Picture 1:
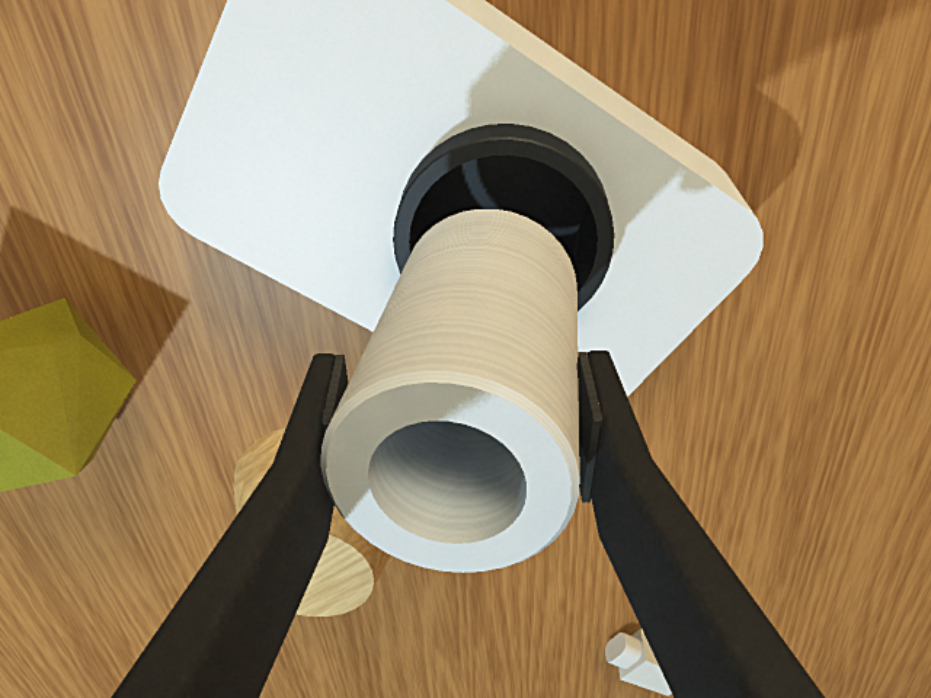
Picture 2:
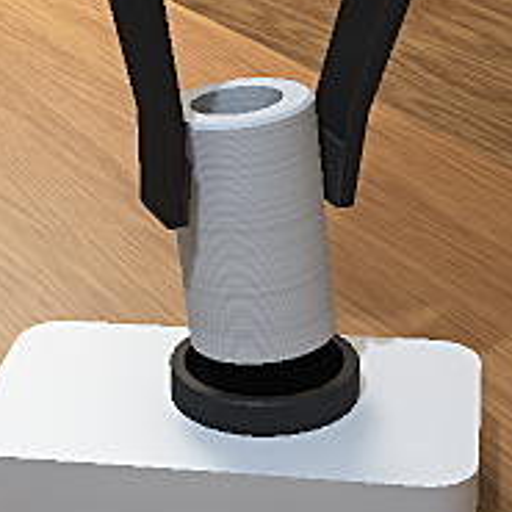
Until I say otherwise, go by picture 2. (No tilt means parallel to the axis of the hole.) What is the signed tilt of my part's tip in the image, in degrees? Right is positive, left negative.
5.3°

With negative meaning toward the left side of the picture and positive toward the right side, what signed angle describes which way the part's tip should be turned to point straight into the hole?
-5.3°

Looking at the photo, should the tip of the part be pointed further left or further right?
It should be pointed further left.

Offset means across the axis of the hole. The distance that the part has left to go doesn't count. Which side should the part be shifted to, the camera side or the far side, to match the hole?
The far side, 6.0 mm.

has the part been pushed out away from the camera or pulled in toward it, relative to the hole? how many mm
pulled in toward the camera, 6.0 mm

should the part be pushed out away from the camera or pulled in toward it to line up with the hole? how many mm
pushed out away from the camera, 6.0 mm
